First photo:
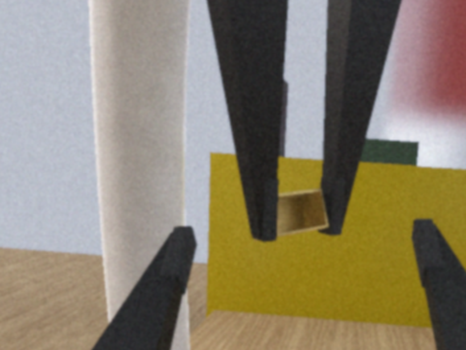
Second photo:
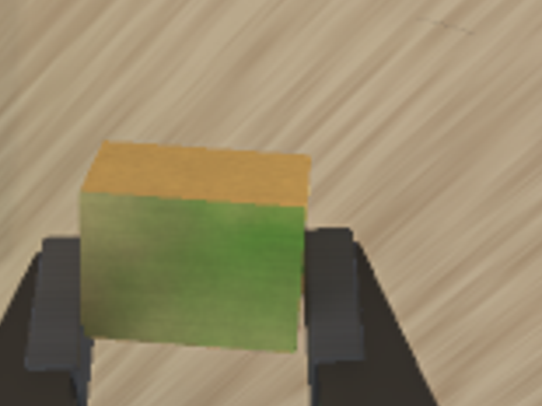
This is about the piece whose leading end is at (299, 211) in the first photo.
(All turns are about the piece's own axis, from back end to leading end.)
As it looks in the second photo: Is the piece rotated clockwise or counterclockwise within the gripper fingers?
Clockwise

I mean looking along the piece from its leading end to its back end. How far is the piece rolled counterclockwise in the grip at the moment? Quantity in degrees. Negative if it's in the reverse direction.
5

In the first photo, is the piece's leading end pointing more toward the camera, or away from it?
Toward
